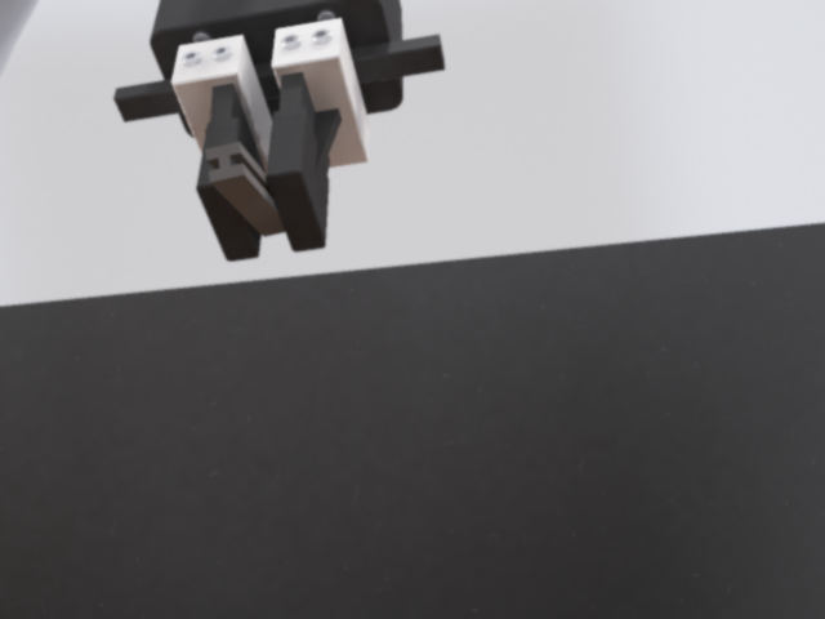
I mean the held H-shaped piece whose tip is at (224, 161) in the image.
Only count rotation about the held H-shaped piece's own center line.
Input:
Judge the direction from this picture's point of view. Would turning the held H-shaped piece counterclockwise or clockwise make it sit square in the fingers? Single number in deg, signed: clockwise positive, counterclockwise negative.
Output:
5
